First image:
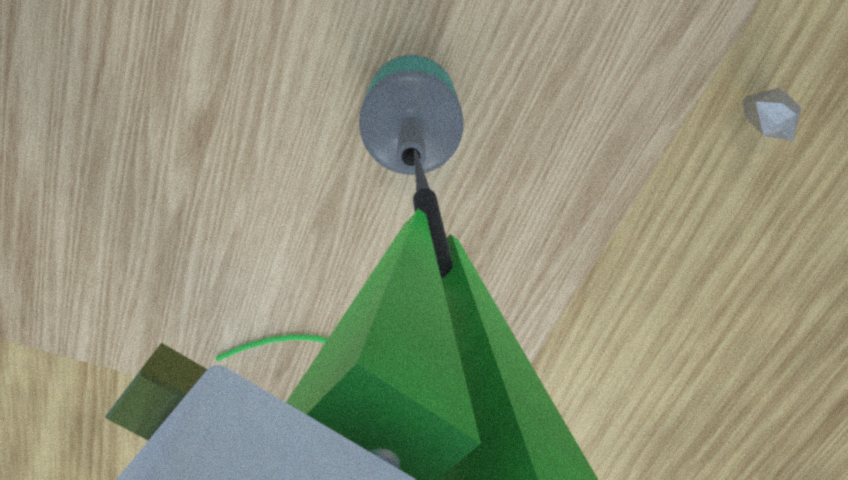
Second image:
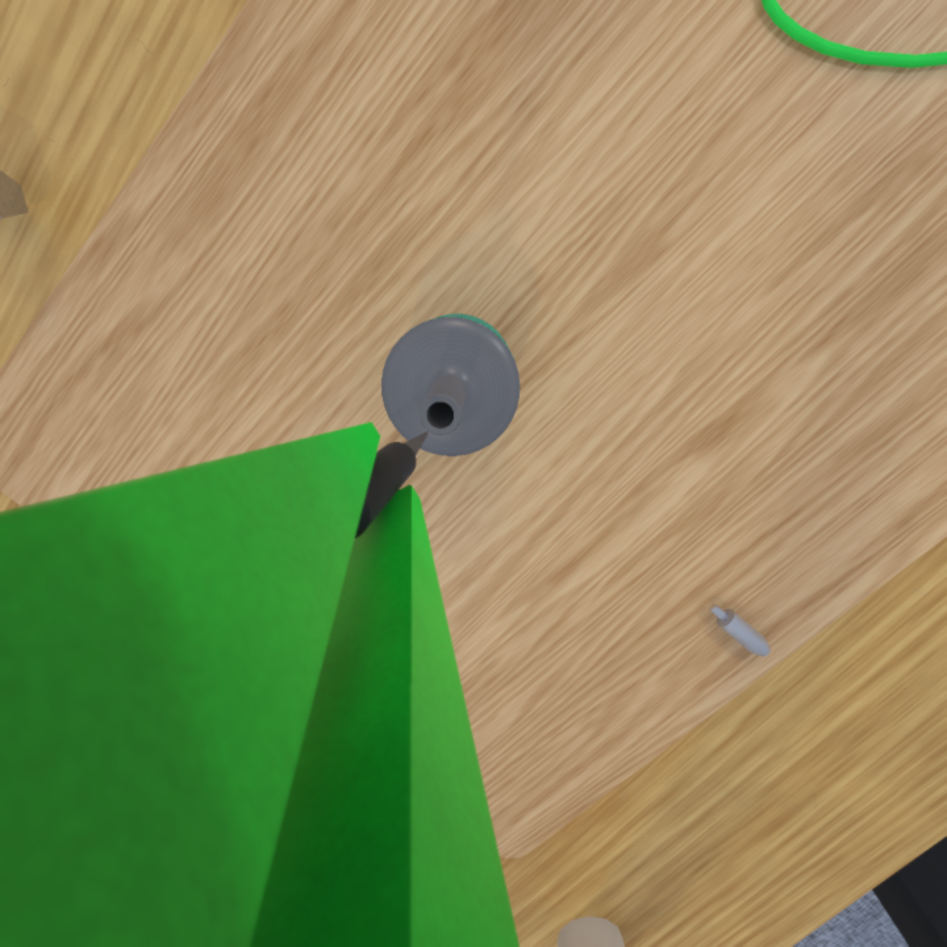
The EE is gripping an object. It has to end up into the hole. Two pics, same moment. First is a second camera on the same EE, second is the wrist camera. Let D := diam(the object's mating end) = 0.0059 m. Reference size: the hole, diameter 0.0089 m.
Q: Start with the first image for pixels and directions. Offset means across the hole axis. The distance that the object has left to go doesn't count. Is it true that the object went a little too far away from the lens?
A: No
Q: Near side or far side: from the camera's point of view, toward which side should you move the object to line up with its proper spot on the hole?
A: Far side
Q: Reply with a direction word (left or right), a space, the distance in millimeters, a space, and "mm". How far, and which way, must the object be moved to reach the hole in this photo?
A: left 2.0 mm
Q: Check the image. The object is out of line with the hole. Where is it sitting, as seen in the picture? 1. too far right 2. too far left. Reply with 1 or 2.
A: 1
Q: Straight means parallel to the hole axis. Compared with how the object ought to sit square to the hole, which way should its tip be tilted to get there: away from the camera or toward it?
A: Away from the camera
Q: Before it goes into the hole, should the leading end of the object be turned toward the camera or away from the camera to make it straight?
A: away
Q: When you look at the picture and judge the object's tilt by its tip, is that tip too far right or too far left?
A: The tip is too far left.
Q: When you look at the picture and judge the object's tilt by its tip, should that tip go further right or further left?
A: The tip should go further right.
